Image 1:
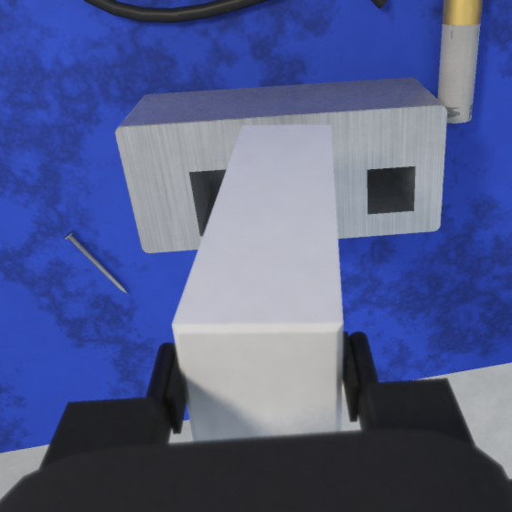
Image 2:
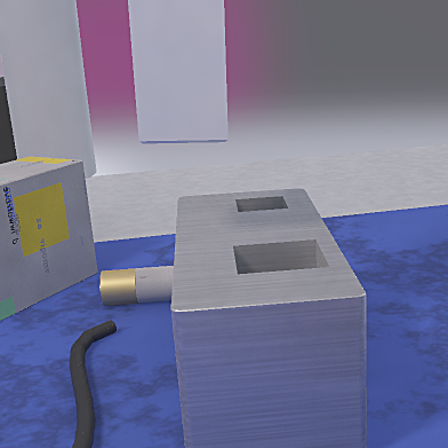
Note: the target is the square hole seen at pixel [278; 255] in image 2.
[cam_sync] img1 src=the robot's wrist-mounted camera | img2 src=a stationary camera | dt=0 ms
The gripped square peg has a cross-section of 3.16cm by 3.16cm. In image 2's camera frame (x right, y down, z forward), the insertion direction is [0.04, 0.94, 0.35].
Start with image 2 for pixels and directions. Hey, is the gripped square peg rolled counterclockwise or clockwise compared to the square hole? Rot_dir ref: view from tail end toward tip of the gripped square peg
clockwise
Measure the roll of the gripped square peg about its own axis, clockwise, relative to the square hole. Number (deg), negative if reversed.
2
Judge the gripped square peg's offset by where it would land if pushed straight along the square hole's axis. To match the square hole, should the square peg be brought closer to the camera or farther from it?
Closer
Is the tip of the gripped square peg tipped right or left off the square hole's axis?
left
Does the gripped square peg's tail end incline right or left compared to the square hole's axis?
right
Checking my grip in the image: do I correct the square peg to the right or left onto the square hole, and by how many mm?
Right, 31.2 mm
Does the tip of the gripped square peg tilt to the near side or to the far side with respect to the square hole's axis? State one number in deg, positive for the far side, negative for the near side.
4
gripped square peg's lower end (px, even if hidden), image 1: (288, 165)
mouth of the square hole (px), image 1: (229, 202)
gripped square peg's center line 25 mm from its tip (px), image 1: (285, 193)
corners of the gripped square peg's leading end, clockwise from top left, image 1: (246, 127), (327, 126), (327, 201), (252, 201)
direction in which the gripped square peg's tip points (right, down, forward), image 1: [-0.01, -0.53, 0.85]
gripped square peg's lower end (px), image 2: (185, 133)
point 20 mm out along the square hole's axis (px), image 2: (276, 202)
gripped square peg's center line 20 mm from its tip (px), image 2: (182, 79)
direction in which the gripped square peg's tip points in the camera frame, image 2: [0.00, 0.91, 0.41]
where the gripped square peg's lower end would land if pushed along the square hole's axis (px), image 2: (195, 239)
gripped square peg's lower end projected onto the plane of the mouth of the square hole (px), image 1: (286, 133)
